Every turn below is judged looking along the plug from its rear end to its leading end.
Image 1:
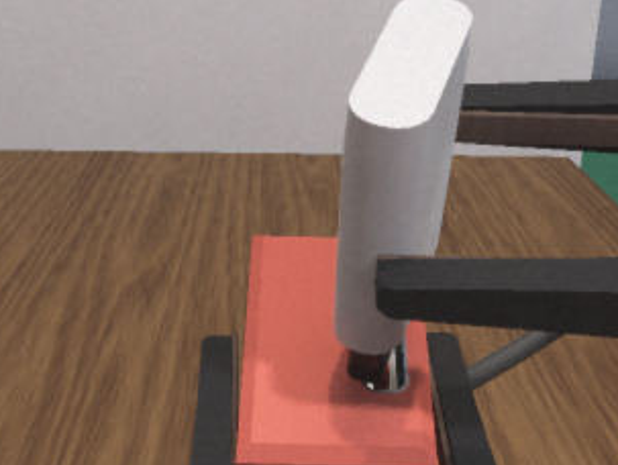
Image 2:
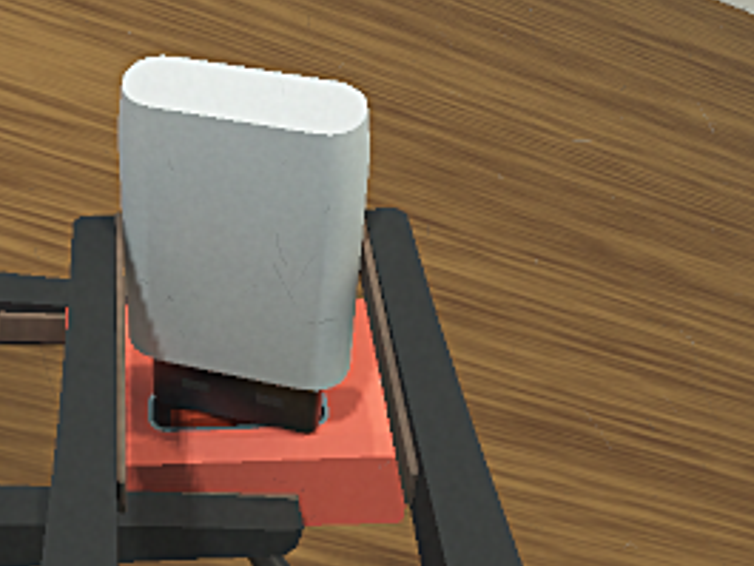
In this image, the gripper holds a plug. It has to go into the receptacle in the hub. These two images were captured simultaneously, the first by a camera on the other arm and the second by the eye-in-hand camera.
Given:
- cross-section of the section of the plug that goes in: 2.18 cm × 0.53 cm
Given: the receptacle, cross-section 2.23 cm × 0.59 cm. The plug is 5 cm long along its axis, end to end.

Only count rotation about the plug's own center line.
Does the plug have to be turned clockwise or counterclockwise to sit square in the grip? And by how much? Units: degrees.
18° counterclockwise

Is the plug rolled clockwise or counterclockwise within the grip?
clockwise
